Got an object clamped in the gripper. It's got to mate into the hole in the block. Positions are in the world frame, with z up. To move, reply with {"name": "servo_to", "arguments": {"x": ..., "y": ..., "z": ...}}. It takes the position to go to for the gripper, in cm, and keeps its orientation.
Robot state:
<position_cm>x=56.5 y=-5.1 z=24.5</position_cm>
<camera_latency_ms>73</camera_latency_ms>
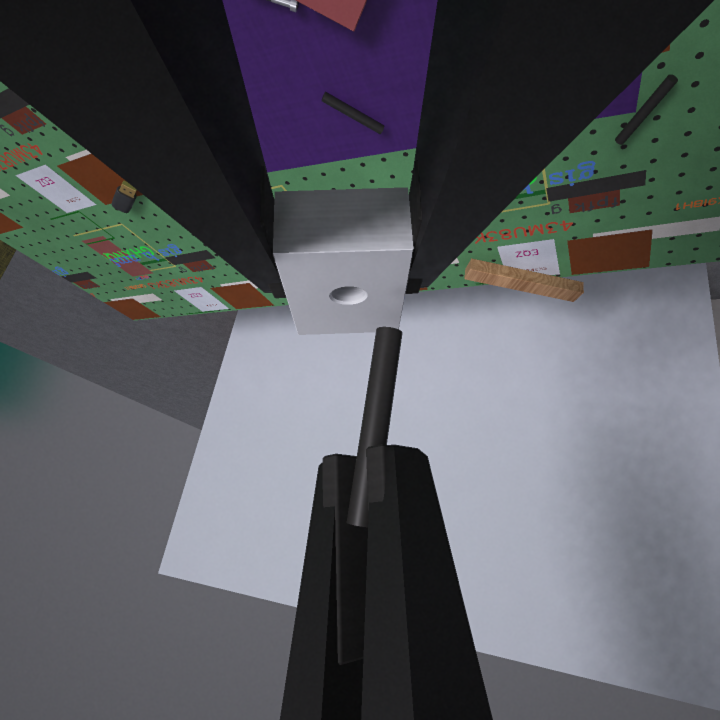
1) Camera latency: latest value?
73 ms
